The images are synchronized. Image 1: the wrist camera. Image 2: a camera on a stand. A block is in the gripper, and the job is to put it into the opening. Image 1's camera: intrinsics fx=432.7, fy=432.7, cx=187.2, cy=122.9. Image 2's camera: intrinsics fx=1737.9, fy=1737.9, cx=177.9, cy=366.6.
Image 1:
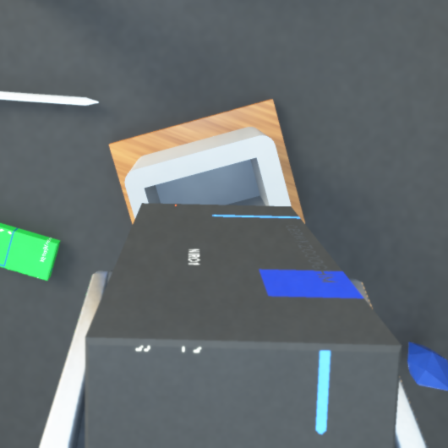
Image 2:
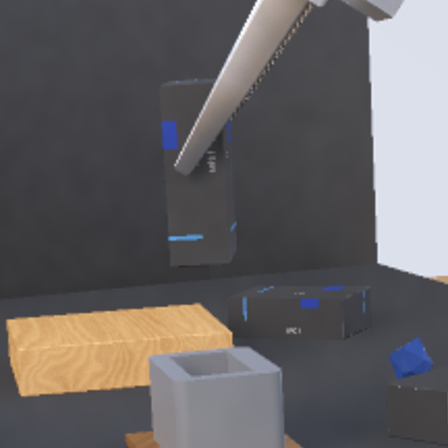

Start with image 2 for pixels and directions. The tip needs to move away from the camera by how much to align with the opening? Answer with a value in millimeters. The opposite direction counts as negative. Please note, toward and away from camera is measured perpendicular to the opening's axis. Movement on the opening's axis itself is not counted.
-1

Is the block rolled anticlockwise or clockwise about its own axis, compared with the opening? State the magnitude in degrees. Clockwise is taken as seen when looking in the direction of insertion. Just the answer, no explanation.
16.7 degrees clockwise

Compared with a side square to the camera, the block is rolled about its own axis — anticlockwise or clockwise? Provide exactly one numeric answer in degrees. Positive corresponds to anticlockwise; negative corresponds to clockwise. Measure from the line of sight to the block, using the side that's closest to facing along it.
-4.9
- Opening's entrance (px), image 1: x=208, y=202
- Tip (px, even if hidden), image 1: x=215, y=241
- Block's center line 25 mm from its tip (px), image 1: x=220, y=281
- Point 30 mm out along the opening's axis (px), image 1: x=211, y=229
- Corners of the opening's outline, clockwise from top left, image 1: x=143, y=187, x=256, y=157, x=272, y=216, x=160, y=245
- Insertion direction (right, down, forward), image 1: [0.01, -0.09, 1.00]
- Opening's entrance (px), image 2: x=210, y=363
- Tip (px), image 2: x=204, y=259
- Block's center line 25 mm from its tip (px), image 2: x=200, y=191
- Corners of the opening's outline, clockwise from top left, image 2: x=168, y=357, x=227, y=351, x=253, y=370, x=191, y=376
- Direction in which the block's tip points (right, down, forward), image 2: [0.06, 0.98, 0.18]
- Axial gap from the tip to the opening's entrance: 39 mm
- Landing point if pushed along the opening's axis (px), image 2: x=210, y=363
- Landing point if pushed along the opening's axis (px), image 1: x=209, y=202
